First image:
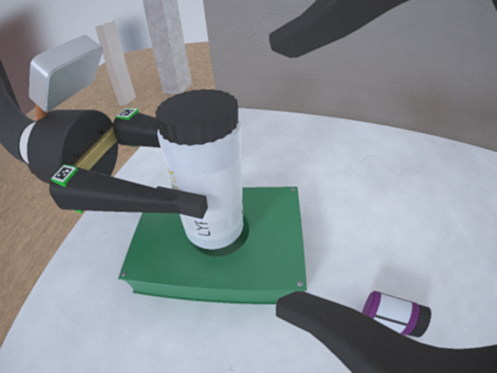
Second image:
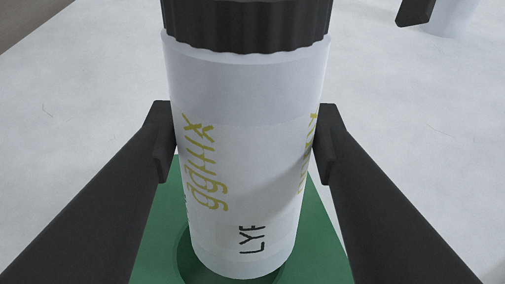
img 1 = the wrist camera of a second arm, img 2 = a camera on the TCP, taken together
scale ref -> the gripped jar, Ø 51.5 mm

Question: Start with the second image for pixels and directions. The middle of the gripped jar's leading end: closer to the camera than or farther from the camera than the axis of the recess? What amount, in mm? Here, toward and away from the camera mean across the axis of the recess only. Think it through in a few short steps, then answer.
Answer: The second image: lower end at (243, 232), recess at (230, 248)
The first image: lower end at (213, 225), recess at (219, 229)
Let g be the gap along the axis, d the offset away from the second image's camera, and s the offset to the right in the second image
s ≈ 6.7 mm
In the second image it looks 7.2 mm out along the axis: 0.49 g + 0.87 d - 0.03 s = 7.2
In the first image it looks 5.3 mm out along the axis: 0.61 g - 0.39 d - 0.69 s = 5.3
Solving: g = 16.0 mm, d = -0.5 mm
Answer: 0.5 mm closer
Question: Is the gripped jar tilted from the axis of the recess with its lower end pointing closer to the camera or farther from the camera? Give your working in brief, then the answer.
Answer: If it were straight, the gripped jar would be seen about 32° from end-on
It's seen about 36° from end-on
Its top leans 36 - 32 = 4° farther from the camera, so its lower end points closer to the camera
Answer: closer
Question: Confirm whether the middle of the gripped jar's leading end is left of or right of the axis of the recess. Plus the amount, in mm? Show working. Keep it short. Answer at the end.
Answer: Lower end at (243, 232), recess at (230, 248)
Gap along the axis ≈ 16.0 mm
Pushed straight in, it lands at (242, 248)
Its miss has a component of 12.6 px right
Scale that way ≈ 1.87 px/mm
Offset = 12.6 / 1.87 = 6.7 mm
Answer: 6.7 mm right
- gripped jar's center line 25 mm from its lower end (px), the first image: (210, 206)
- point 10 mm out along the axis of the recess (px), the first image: (217, 223)
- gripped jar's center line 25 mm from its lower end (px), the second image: (243, 198)
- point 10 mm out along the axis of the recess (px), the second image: (229, 237)
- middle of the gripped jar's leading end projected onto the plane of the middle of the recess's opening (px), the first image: (216, 235)
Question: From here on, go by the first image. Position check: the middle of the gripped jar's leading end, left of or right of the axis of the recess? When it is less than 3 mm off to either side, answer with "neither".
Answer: left
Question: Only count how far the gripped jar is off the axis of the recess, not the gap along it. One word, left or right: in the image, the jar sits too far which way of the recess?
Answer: left
